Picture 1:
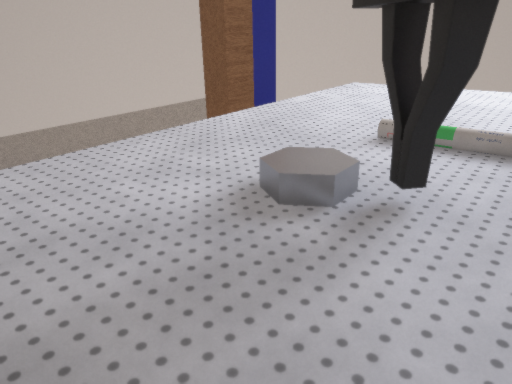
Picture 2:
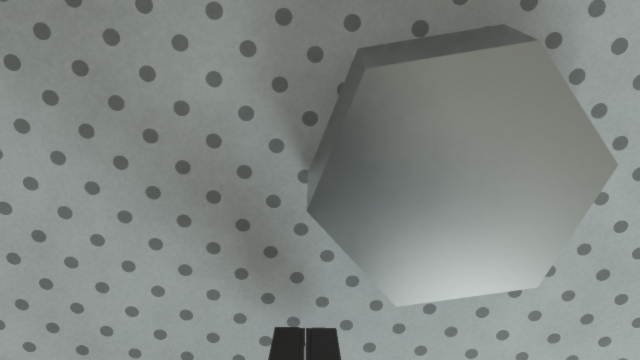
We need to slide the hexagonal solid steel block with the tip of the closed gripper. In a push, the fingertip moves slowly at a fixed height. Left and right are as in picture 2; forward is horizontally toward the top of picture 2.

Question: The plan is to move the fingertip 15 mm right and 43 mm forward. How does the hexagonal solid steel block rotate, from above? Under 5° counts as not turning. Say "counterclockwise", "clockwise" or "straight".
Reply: clockwise

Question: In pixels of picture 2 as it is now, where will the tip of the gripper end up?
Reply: (381, 176)

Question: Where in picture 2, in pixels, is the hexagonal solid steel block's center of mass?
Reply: (448, 169)
